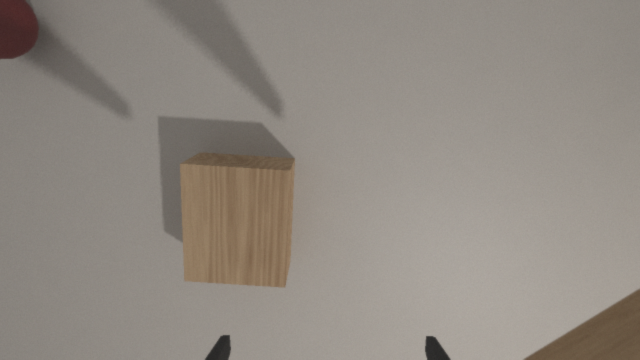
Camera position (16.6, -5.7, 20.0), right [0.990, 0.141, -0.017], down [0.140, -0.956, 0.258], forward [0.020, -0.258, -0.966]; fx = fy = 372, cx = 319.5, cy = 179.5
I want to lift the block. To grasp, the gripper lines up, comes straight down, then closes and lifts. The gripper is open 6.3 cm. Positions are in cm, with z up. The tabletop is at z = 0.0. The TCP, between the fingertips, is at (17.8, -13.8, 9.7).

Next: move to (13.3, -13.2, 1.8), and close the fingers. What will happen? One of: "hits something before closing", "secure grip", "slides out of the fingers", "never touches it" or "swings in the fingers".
secure grip

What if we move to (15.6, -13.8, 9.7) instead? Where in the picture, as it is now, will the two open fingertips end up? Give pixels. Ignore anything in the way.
(163, 333) and (358, 334)

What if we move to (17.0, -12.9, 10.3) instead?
(200, 327) and (409, 328)
